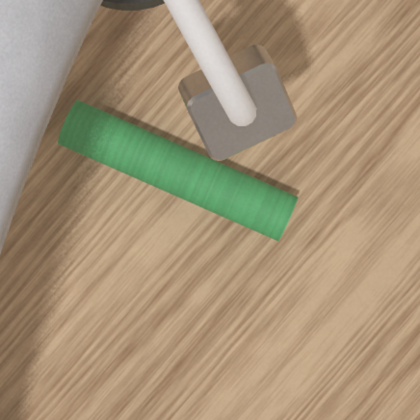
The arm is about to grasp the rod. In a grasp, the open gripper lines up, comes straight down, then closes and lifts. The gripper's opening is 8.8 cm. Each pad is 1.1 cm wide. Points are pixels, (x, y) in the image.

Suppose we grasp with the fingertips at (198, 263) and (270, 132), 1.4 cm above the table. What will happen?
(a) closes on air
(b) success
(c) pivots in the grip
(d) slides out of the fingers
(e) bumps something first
b
